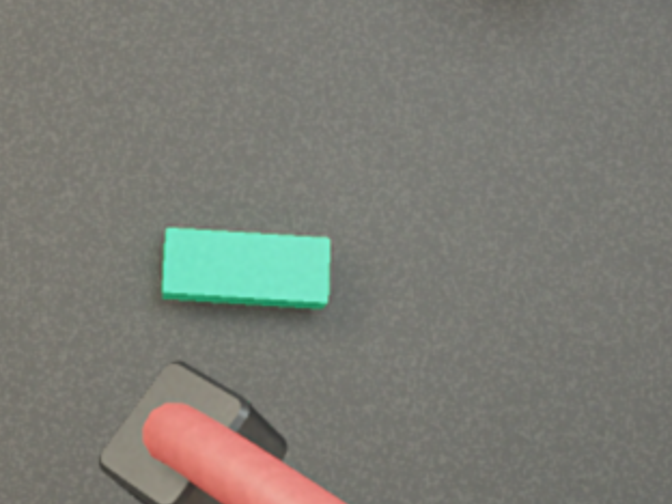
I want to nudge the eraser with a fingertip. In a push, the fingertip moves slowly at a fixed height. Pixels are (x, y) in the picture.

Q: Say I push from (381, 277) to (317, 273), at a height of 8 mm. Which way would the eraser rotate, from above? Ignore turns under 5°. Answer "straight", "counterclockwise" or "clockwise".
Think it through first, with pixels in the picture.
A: In the picture, it goes mostly left.
The center of mass is at (245, 268).
The push's line passes through the center of mass.
Pushing left, through the center of mass, slides it with almost no turn.
Answer: straight
